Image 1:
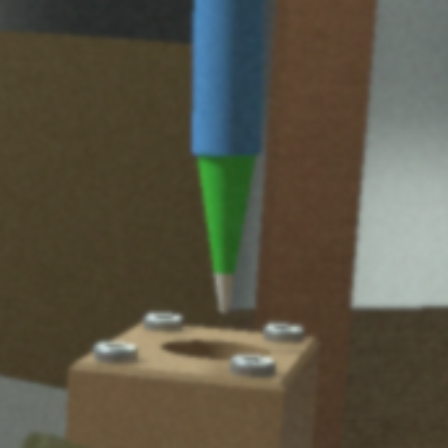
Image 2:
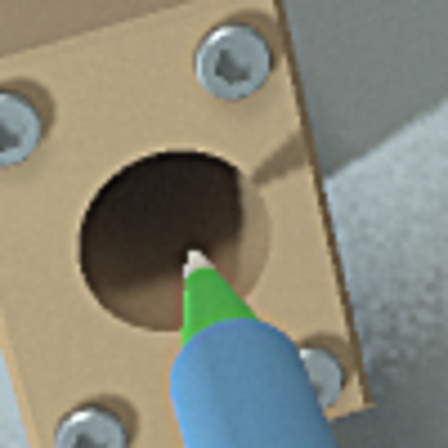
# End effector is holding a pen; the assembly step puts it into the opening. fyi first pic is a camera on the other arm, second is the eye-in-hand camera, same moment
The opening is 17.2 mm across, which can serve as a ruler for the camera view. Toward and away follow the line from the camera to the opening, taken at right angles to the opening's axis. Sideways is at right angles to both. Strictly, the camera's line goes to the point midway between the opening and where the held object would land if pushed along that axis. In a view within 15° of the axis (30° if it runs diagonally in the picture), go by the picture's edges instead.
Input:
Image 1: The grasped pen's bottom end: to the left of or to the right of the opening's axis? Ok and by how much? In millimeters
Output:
1.0 mm right
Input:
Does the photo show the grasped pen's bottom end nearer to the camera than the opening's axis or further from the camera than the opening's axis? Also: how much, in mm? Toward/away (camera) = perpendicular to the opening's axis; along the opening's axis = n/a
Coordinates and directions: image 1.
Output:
0.7 mm further
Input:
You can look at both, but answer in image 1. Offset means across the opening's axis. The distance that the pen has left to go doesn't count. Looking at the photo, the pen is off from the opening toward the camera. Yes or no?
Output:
No
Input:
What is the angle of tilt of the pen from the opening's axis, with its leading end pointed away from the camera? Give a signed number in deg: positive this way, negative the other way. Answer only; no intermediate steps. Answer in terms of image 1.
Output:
+1
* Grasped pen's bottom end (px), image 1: x=224, y=312
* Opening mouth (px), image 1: x=215, y=349
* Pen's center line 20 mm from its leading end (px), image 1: x=226, y=183
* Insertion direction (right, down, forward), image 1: [-0.05, 0.98, 0.18]
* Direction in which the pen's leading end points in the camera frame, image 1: [0.00, 0.98, 0.19]
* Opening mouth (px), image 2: x=174, y=242
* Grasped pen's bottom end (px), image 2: x=193, y=255
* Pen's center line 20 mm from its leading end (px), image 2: x=228, y=355
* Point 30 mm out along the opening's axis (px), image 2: x=239, y=381
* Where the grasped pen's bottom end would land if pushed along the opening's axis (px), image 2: x=182, y=231
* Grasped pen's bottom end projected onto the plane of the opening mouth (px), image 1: x=221, y=349
